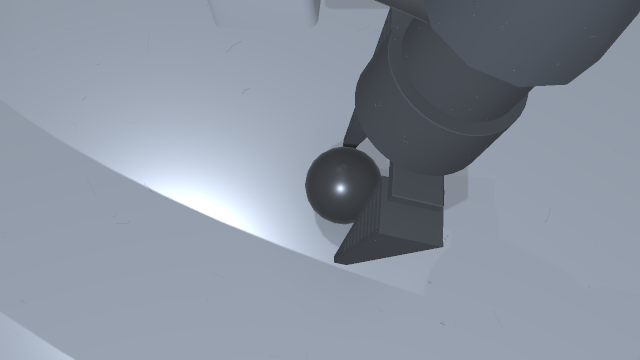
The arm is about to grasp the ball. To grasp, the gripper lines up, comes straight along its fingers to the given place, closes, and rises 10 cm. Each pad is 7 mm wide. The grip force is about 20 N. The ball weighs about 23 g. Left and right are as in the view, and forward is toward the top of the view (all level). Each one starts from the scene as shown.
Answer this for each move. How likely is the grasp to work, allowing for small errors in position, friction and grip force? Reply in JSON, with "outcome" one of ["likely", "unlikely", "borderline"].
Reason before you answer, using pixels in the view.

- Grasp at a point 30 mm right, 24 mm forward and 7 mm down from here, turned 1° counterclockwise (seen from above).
Open fingertips: (397, 219) and (400, 116)
Their height above the table: 12 mm
Way in: clear.
Between the pads: nothing. They close 6 mm to the side of it.
Answer: {"outcome": "unlikely"}

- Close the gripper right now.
Open fingertips: (340, 256) and (349, 147)
Their height above the table: 19 mm
Way in: clear.
The fingers overlap it by 22 mm from their tips.
Width at the pads: 41 mm
Once gripped, the pads press on it head-on.
Weight: about 23 g
Center of mass: (343, 185)
The pads can hold that.
Answer: {"outcome": "likely"}

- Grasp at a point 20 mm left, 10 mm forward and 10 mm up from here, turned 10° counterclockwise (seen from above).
Open fingertips: (301, 123) and (313, 230)
Their height above the table: 30 mm
Way in: clear.
The fingers overlap it by 10 mm from their tips.
They only catch its edge, so the first finger pushes it aside.
Answer: {"outcome": "unlikely"}

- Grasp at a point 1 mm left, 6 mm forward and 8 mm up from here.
Open fingertips: (337, 239) and (346, 131)
Their height above the table: 27 mm
Way in: clear.
The fingers overlap it by 16 mm from their tips.
Width at the pads: 39 mm
Once gripped, the pads press on it about 10° from head-on.
Weight: about 23 g
Center of mass: (343, 185)
The pads can hold that.
Answer: {"outcome": "likely"}

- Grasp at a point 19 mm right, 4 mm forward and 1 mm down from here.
Open fingertips: (376, 248) and (382, 141)
Their height above the table: 19 mm
Way in: clear.
The fingers overlap it by 10 mm from their tips.
They only catch its edge, so the first finger pushes it aside.
Answer: {"outcome": "unlikely"}

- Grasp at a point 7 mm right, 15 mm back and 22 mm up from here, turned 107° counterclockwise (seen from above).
Open fingertips: (297, 220) and (421, 194)
Their height above the table: 41 mm
Way in: clear.
Between the pads: nothing. They close 8 mm to the side of it.
Answer: {"outcome": "unlikely"}

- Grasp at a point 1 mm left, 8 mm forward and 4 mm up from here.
Open fingertips: (338, 238) and (346, 131)
Their height above the table: 24 mm
Way in: clear.
The fingers overlap it by 19 mm from their tips.
Width at the pads: 41 mm
Once gripped, the pads press on it about 10° from head-on.
Weight: about 23 g
Center of mass: (343, 185)
The pads can hold that.
Answer: {"outcome": "likely"}

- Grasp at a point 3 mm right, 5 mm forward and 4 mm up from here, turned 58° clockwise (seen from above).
Open fingertips: (295, 214) and (403, 164)
Their height above the table: 23 mm
Way in: clear.
The fingers overlap it by 17 mm from their tips.
Width at the pads: 40 mm
Once gripped, the pads press on it about 10° from head-on.
Weight: about 23 g
Center of mass: (343, 185)
The pads can hold that.
Answer: {"outcome": "likely"}
